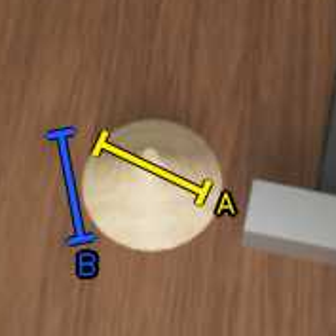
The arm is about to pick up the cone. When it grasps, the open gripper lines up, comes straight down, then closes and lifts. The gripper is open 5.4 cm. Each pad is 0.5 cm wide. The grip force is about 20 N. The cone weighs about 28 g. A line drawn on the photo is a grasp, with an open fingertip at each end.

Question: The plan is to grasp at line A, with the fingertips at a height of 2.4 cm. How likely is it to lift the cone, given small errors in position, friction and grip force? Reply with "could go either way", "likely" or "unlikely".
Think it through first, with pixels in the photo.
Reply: Open fingertips: (100, 143) and (203, 192)
Way in: clear.
The fingers overlap it by 1.0 cm from their tips.
They meet a corner or a slope.
That's too steep for friction to hold.
Answer: unlikely
